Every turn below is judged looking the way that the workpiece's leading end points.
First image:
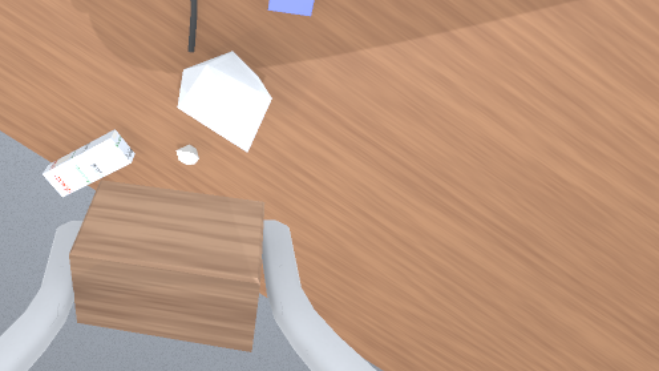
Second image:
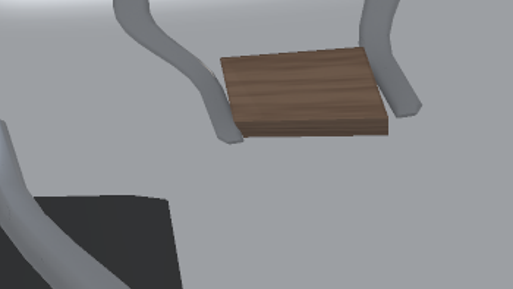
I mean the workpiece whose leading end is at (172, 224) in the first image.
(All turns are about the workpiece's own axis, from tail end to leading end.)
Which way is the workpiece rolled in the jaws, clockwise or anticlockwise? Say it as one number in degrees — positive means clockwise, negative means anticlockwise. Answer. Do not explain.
-9

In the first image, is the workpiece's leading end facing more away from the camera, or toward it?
toward

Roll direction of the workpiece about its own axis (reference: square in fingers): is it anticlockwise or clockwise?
anticlockwise
